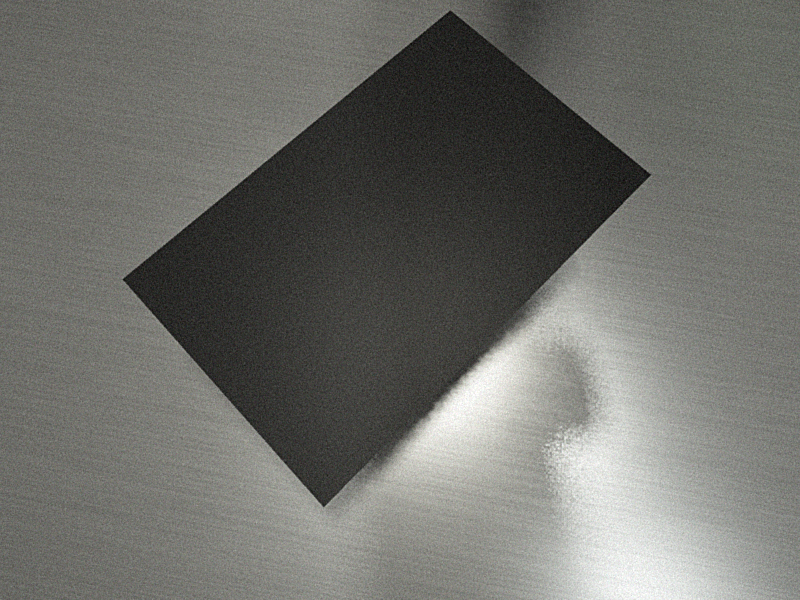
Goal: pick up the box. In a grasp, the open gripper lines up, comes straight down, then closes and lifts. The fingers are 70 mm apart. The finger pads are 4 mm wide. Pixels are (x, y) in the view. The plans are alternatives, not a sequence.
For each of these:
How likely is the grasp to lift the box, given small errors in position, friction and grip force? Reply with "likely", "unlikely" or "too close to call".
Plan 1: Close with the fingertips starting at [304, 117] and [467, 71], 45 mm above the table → unlikely
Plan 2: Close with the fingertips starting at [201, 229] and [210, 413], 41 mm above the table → unlikely
